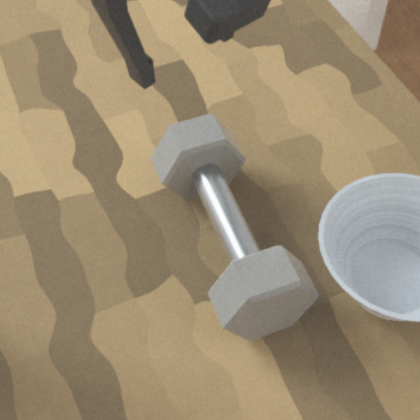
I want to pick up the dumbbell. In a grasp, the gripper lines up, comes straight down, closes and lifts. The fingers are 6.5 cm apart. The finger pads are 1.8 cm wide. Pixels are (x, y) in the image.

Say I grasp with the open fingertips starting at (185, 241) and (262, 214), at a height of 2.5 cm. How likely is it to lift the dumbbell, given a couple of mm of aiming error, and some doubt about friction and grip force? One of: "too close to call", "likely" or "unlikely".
too close to call
